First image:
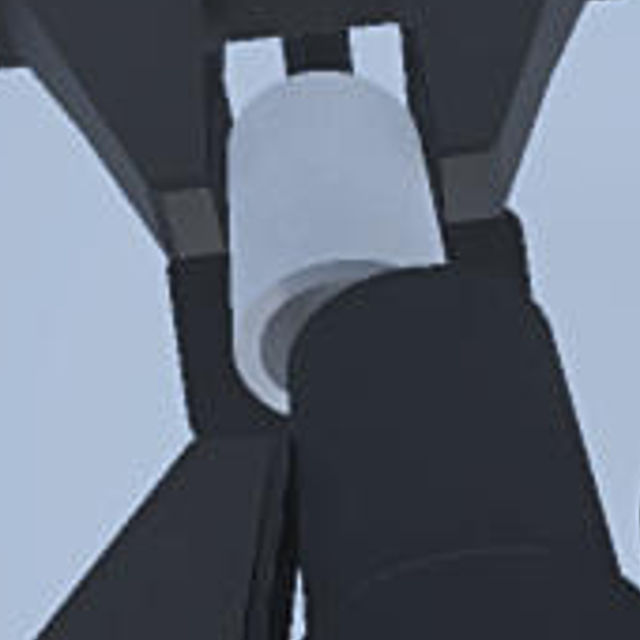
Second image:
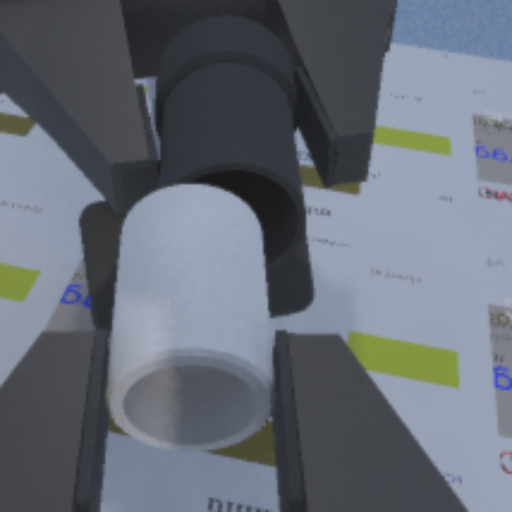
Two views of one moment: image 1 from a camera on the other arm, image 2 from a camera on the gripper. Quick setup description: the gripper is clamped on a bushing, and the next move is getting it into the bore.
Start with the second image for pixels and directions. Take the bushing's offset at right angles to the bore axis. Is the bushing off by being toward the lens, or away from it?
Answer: Toward the lens, 3.2 mm.

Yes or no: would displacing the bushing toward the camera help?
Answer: No

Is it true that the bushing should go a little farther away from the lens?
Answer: Yes

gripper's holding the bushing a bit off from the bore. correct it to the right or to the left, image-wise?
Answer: to the right
